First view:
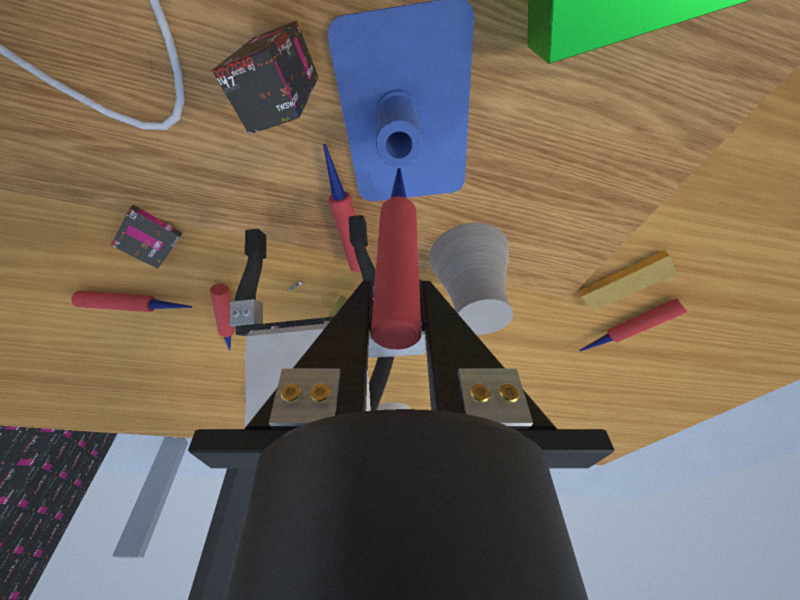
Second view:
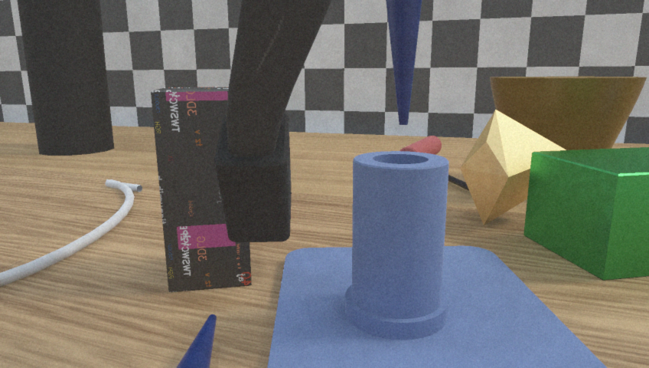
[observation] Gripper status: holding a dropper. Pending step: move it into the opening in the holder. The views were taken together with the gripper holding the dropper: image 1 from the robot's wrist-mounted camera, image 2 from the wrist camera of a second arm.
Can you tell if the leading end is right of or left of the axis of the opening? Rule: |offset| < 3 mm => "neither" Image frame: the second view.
neither
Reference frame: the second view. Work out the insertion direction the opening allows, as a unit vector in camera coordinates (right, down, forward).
[0.01, 0.97, 0.23]
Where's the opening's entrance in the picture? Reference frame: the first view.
x=399, y=145
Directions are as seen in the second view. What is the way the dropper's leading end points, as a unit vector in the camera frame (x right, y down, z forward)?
[0.04, 0.97, 0.25]
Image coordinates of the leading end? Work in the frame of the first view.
x=399, y=169
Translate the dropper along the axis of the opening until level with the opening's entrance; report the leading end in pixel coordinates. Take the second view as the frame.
x=402, y=165
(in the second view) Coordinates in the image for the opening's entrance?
x=400, y=158
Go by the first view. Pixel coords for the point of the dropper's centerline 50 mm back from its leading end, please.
x=398, y=221
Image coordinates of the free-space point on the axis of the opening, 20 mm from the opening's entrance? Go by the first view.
x=400, y=161
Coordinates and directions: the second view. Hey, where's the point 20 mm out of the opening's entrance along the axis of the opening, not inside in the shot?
x=402, y=86
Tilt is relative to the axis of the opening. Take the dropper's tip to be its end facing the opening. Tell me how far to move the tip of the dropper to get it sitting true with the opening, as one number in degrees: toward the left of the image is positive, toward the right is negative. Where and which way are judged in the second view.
2°
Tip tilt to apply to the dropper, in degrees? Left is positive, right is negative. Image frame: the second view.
+2°
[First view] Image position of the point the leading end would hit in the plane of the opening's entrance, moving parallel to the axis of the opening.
x=398, y=161
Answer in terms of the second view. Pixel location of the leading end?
x=403, y=124
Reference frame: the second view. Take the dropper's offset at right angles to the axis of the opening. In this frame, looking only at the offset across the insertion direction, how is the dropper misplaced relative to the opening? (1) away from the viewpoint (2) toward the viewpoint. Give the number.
2
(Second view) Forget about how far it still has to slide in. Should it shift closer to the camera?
No
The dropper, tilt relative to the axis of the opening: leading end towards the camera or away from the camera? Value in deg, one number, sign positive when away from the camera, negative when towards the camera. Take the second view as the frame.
2
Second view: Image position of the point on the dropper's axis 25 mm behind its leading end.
x=403, y=22
